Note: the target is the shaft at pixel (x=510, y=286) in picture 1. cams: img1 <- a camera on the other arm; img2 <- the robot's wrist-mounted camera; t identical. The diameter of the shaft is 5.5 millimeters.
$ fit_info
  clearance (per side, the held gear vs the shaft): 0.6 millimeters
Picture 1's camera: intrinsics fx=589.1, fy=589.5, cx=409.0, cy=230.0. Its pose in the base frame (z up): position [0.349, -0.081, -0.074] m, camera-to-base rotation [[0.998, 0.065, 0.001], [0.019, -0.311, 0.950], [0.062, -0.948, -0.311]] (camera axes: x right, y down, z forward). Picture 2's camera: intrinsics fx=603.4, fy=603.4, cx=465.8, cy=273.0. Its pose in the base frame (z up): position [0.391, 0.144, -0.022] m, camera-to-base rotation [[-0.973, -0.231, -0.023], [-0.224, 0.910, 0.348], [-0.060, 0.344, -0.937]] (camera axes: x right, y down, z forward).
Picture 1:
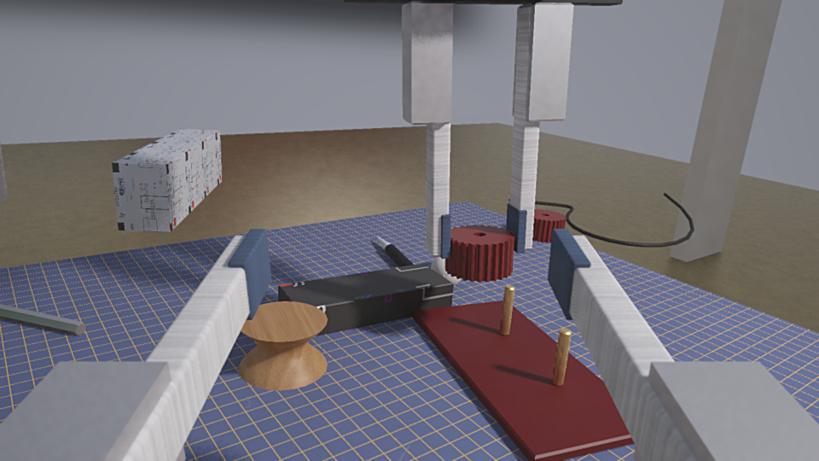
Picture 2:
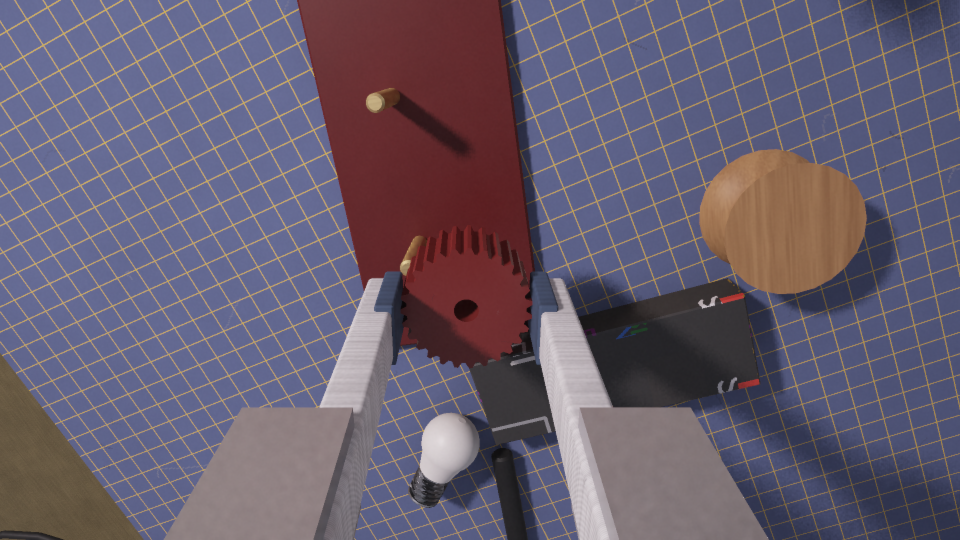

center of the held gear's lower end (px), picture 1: (478, 269)
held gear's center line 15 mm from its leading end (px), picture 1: (479, 242)
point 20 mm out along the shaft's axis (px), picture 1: (514, 251)
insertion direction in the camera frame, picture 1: [-0.06, 0.95, 0.31]
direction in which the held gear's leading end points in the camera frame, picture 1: [0.00, 0.96, 0.29]
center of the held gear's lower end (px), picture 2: (466, 282)
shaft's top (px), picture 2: (408, 269)
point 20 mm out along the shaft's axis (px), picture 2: (397, 293)
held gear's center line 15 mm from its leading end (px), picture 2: (466, 303)
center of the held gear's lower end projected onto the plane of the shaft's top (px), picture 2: (468, 270)
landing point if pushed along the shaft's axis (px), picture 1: (476, 287)
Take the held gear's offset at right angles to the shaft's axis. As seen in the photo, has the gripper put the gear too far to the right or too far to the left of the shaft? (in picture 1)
It has put it too far to the left.
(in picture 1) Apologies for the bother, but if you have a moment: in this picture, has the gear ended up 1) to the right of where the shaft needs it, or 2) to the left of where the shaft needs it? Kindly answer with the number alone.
2
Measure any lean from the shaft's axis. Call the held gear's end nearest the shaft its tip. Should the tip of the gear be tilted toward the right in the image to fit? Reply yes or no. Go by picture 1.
no
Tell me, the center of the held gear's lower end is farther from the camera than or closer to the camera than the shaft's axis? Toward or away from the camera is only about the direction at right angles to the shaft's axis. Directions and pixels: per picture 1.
closer
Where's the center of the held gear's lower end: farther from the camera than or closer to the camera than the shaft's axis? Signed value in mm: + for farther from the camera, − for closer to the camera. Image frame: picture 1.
-7
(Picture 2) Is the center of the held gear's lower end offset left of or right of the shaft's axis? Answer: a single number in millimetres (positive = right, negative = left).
+18
